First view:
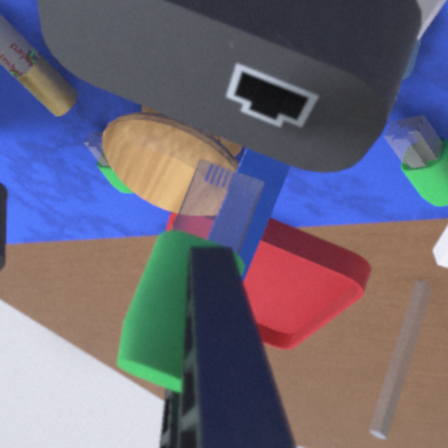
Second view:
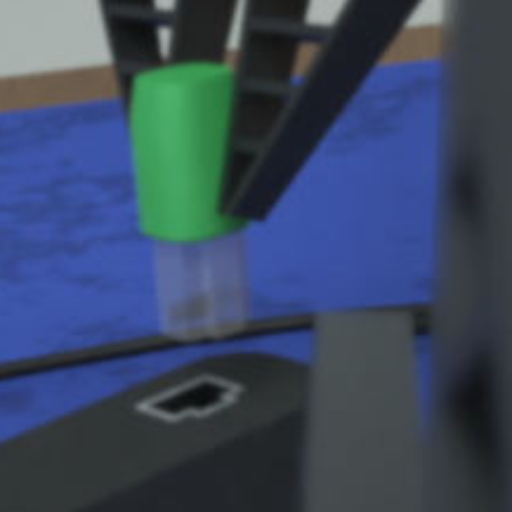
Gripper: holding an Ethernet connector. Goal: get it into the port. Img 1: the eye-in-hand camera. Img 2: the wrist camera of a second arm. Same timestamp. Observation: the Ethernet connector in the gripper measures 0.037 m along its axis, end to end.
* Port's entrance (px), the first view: (270, 96)
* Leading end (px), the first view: (228, 178)
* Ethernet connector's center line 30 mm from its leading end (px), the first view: (169, 334)
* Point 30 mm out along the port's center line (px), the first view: (204, 247)
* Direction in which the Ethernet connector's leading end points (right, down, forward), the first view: [0.36, -0.89, 0.29]
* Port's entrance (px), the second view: (190, 397)
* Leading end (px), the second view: (206, 328)
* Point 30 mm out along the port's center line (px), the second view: (163, 206)
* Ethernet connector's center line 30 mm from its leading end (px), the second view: (187, 125)
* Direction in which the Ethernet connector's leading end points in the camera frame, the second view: [0.09, 0.96, 0.28]
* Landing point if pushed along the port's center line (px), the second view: (218, 411)
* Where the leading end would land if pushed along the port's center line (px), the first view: (254, 119)
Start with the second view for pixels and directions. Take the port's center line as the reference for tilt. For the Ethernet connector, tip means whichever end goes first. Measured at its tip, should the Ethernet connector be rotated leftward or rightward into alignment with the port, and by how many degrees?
Rightward, 2°
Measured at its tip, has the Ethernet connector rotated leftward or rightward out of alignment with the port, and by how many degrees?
Leftward, 2°
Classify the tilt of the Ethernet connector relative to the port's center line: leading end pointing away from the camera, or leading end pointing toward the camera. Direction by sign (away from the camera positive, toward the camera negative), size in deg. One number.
-1
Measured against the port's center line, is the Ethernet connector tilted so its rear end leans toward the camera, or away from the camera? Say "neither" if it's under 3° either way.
neither
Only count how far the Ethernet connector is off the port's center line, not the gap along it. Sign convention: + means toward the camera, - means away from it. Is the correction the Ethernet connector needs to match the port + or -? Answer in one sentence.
The correction is -.
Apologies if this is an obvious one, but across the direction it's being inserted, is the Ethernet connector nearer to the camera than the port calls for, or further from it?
nearer
